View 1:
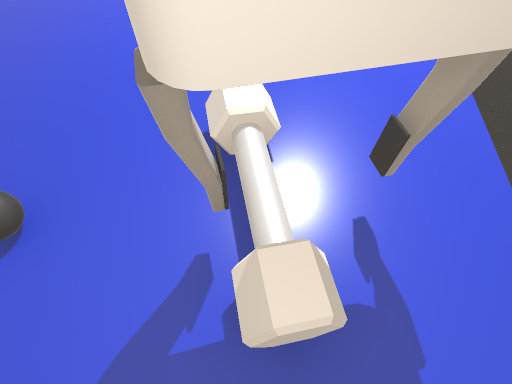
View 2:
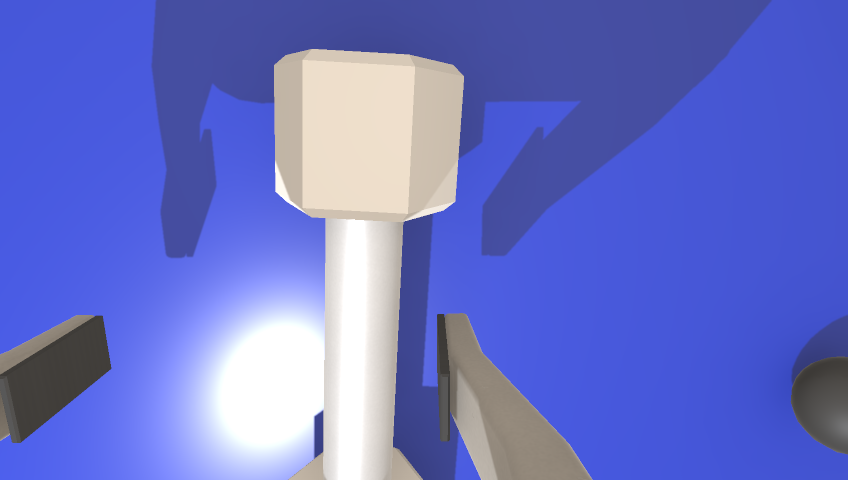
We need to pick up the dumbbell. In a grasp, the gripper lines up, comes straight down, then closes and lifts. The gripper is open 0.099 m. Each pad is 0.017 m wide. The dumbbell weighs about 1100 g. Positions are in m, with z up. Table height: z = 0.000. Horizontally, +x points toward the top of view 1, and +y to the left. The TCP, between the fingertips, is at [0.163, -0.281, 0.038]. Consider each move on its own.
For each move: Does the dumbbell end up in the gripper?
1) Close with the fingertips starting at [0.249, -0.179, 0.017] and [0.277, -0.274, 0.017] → No.
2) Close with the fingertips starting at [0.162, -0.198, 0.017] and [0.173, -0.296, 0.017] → Yes.
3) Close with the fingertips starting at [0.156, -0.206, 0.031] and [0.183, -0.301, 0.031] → No.
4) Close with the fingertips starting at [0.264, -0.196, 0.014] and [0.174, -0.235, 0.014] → No.
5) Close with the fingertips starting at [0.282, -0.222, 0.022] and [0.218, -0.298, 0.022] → No.
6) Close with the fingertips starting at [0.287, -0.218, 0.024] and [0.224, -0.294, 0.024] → No.
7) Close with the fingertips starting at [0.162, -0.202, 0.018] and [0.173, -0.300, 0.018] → Yes.
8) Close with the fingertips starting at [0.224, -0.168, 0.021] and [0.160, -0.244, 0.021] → No.
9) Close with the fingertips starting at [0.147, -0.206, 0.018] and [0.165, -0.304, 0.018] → Yes.
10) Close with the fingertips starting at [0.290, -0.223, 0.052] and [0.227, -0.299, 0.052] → No.
